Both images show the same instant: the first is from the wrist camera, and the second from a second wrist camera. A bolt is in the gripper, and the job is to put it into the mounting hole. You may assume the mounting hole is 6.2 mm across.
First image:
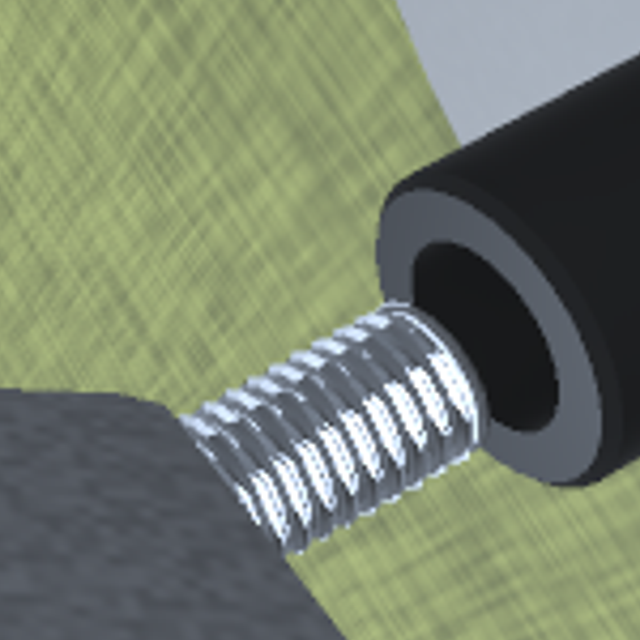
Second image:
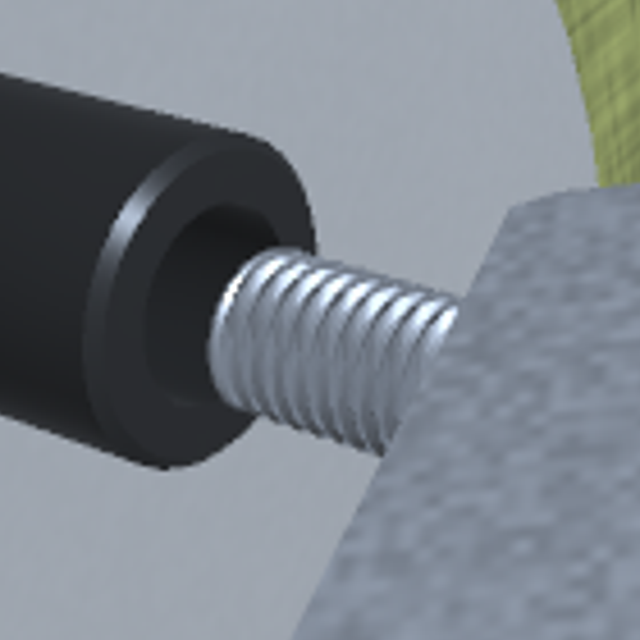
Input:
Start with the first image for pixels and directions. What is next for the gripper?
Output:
It's lined up and straight, so guide it straight in.
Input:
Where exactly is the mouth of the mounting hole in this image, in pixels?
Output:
(482, 336)
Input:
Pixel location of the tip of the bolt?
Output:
(435, 375)
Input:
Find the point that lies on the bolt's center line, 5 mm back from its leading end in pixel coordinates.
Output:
(293, 454)
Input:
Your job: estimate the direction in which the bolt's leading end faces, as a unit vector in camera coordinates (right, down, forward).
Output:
[0.87, -0.43, 0.24]
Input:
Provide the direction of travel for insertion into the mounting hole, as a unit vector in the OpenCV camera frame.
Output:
[0.87, -0.42, 0.24]
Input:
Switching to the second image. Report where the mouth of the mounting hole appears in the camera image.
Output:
(215, 304)
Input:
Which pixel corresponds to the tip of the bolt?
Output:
(260, 328)
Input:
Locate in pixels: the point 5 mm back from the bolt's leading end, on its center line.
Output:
(396, 369)
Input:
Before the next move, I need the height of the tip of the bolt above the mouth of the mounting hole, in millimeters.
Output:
2.0
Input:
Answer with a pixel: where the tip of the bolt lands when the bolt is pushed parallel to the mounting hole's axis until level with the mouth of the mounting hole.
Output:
(209, 312)
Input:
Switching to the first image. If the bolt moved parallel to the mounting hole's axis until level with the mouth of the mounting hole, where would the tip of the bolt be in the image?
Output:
(490, 344)
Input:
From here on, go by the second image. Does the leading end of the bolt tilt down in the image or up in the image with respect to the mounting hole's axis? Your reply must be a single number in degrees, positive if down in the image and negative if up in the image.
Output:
0
